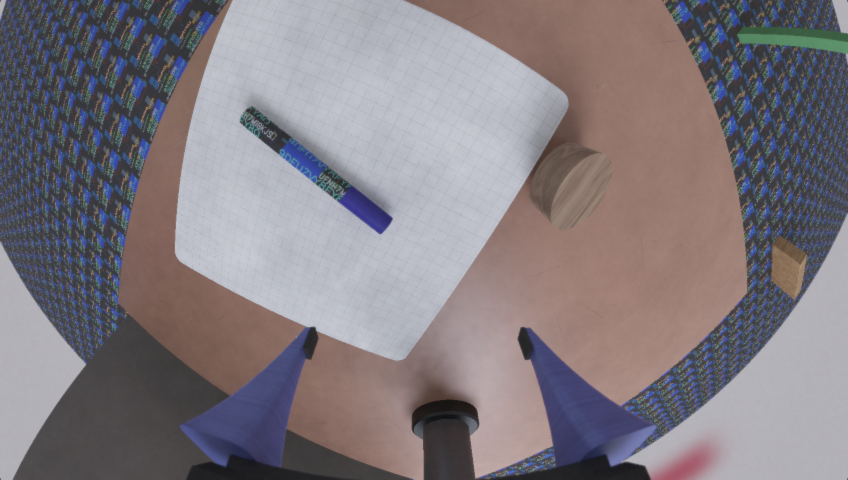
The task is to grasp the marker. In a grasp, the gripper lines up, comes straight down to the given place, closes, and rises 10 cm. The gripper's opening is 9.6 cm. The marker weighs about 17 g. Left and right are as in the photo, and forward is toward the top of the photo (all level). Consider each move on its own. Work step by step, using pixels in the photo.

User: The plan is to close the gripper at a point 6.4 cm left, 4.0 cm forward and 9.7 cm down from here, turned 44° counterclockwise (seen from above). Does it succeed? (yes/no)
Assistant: Open fingertips: [290, 234] and [373, 142]
Their height above the table: 2.0 cm
Way in: clear.
Between the pads: nothing. They close 0.4 cm short of it.
Answer: no

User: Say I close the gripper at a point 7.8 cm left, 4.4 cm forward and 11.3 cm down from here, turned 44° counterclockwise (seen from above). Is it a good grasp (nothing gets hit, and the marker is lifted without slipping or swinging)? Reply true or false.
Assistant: Open fingertips: [281, 221] and [357, 134]
Their height above the table: 0.4 cm
Way in: clear.
The fingers overlap it by 1.2 cm from their tips.
Width at the pads: 1.6 cm
Once gripped, the pads press on it head-on.
Weight: about 17 g
Center of mass: [314, 169], 0.6 cm horizontally from the middle of where it's gripped
The pads can hold that.
Answer: true

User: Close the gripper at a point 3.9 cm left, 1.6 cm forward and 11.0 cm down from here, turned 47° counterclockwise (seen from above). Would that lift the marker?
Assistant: Open fingertips: [330, 256] and [408, 169]
Their height above the table: 0.7 cm
Way in: clear.
The fingers overlap it by 0.9 cm from their tips.
Width at the pads: 1.5 cm
Once gripped, the pads press on it head-on.
Weight: about 17 g
Center of mass: [314, 169], 5.3 cm horizontally from the middle of where it's gripped
The pads can hold that.
Answer: Yes

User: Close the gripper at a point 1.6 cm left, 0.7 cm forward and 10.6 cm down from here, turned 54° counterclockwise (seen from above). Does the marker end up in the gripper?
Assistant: Open fingertips: [364, 272] and [436, 178]
Their height above the table: 1.2 cm
Way in: clear.
Between the pads: nothing. They close 0.3 cm to the side of it.
Answer: No

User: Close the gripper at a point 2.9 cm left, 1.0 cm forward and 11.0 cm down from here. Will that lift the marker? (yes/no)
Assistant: Open fingertips: [320, 223] and [443, 223]
Their height above the table: 0.7 cm
Way in: clear.
The fingers overlap it by 0.9 cm from their tips.
They meet a corner or a slope.
That's too steep for friction to hold.
Answer: no

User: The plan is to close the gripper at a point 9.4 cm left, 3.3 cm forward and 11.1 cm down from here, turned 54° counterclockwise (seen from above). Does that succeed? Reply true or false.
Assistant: Open fingertips: [274, 241] and [326, 145]
Their height above the table: 0.6 cm
Way in: clear.
The fingers overlap it by 1.0 cm from their tips.
Width at the pads: 1.5 cm
Once gripped, the pads press on it head-on.
Weight: about 17 g
Center of mass: [314, 169], 0.1 cm horizontally from the middle of where it's gripped
The pads can hold that.
Answer: true
